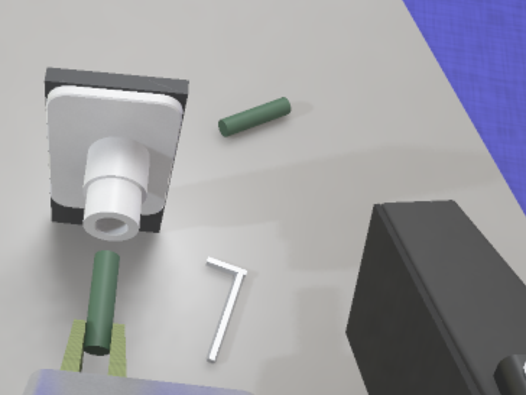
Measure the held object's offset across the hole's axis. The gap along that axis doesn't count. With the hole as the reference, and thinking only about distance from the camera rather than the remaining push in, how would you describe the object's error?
Further from the camera than the target
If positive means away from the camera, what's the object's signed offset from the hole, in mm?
+6 mm
